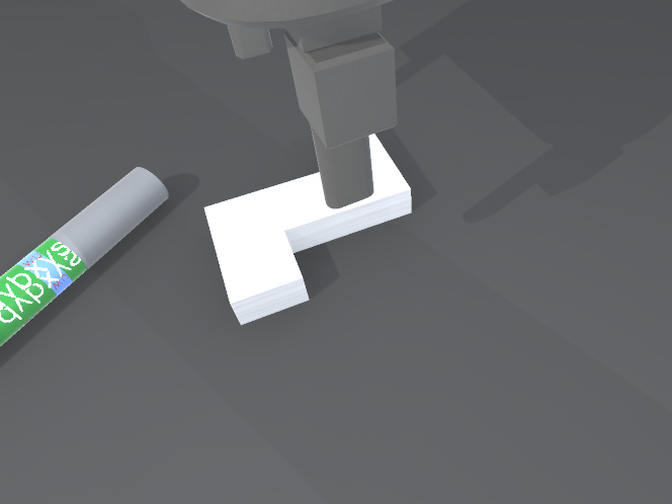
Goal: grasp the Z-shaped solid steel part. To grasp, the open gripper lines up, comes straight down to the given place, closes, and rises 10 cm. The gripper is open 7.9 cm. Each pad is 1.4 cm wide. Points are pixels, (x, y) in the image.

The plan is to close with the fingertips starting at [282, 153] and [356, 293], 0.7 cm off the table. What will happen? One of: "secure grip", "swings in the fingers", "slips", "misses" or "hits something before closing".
secure grip
